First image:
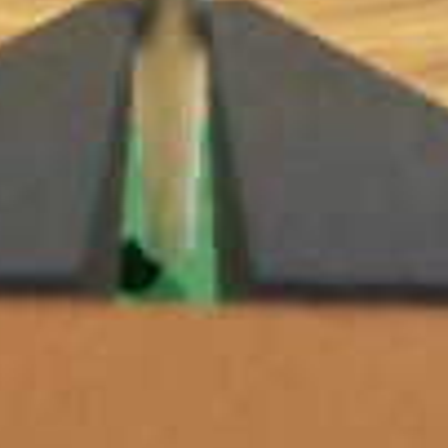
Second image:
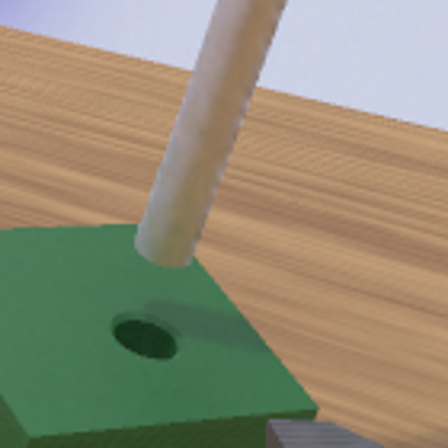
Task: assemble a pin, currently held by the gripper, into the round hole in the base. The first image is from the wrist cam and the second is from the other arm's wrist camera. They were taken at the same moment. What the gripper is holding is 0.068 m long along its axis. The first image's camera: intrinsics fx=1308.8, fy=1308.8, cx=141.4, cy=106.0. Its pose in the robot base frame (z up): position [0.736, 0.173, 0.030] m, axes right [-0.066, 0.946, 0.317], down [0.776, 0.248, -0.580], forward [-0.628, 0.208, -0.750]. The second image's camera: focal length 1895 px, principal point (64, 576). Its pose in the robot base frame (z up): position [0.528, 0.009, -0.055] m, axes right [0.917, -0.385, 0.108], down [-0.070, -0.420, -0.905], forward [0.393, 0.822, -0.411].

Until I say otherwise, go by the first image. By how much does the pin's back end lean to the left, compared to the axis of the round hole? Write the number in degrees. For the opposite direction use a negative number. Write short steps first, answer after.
Tip at (167, 240)
30 mm back along its center line: (169, 110)
If it were straight, that would be at (169, 110)
The difference has a component of 0.0 px to the left
At about 8.38 px/mm, that's 0.0 / 8.38 = 0.0 mm
Its back end leans asin(0.0 / 30) = 0° that way
Answer: 0

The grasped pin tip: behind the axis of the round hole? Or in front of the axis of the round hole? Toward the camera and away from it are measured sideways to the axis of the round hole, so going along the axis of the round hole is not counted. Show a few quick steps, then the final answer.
The first image: tip at (167, 240), round hole at (130, 264)
The second image: tip at (163, 250), round hole at (147, 335)
Let g be the gap along the axis, d the offset away from the first image's camera, and s the offset to the right in the first image
s ≈ 5.2 mm
In the first image it looks 3.1 mm out along the axis: 0.5 g + 0.87 d - 0.02 s = 3.1
In the second image it looks 10.7 mm out along the axis: 0.85 g - 0.32 d + 0.42 s = 10.7
Solving: g = 9.4 mm, d = -1.7 mm
Answer: in front

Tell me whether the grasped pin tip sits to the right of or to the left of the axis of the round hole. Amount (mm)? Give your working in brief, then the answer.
Tip at (167, 240), round hole at (130, 264)
Gap along the axis ≈ 9.4 mm
Pushed straight in, it lands at (167, 274)
Its miss has a component of 36.3 px to the right
Scale that way ≈ 6.95 px/mm
Offset = 36.3 / 6.95 = 5.2 mm
Answer: right, 5.2 mm

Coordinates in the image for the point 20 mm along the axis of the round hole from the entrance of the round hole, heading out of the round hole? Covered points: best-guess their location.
(128, 188)

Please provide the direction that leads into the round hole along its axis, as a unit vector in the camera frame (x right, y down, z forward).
[0.01, 0.60, 0.80]

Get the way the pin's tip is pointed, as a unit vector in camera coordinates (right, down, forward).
[0.01, 0.60, 0.80]

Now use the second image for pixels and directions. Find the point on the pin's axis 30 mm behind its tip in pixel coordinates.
(239, 35)

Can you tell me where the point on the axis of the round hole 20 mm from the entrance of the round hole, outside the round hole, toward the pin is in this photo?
(195, 202)

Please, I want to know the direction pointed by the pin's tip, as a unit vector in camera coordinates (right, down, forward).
[-0.26, 0.72, 0.64]

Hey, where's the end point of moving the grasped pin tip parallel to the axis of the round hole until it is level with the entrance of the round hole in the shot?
(141, 310)
